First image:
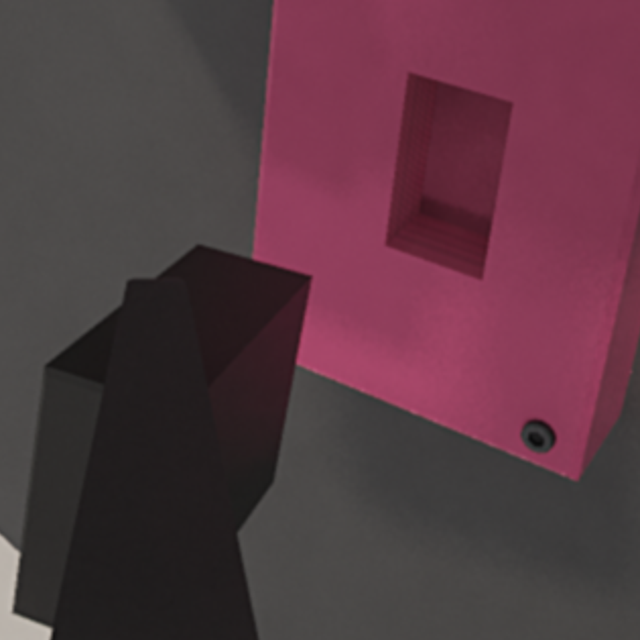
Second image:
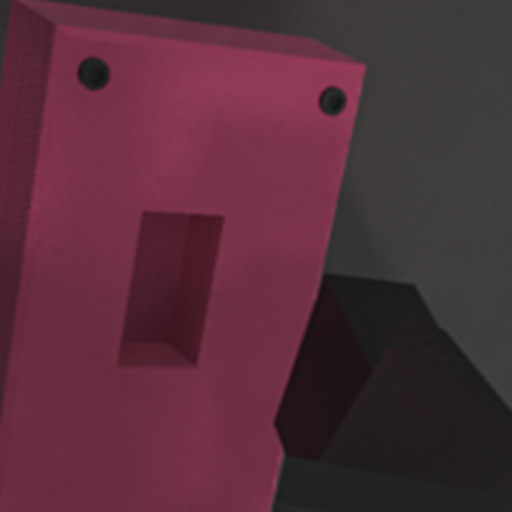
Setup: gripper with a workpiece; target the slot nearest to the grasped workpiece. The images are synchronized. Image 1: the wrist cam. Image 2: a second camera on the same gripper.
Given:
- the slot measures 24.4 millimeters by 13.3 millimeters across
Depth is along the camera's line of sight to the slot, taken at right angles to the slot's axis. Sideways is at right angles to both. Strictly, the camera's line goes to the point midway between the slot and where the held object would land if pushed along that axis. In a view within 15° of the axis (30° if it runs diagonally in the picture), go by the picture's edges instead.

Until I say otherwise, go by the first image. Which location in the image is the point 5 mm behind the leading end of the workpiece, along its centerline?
(222, 379)
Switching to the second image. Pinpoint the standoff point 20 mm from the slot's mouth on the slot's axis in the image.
(231, 343)
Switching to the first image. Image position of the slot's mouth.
(445, 177)
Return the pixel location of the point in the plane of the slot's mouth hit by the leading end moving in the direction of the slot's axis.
(400, 212)
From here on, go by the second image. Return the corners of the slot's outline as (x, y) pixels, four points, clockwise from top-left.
(142, 210), (225, 215), (196, 368), (116, 368)
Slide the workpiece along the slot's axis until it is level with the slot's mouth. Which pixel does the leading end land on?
(209, 250)
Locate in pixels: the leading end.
(341, 352)
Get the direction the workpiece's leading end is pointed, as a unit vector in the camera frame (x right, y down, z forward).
[-0.31, -0.62, 0.72]
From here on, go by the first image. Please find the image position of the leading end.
(238, 362)
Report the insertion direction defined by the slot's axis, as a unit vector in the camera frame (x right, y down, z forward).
[0.57, -0.37, 0.73]
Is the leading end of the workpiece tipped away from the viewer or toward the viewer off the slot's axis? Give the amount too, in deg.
17 degrees away
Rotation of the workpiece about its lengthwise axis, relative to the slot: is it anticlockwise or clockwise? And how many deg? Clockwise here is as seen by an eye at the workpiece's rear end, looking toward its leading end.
0 degrees
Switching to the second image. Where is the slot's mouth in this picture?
(170, 292)
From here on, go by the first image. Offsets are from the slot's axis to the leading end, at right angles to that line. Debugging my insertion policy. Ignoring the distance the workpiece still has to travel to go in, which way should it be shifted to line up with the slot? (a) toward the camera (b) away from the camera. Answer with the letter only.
a
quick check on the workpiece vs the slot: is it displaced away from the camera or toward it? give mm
away from the camera, 8 mm
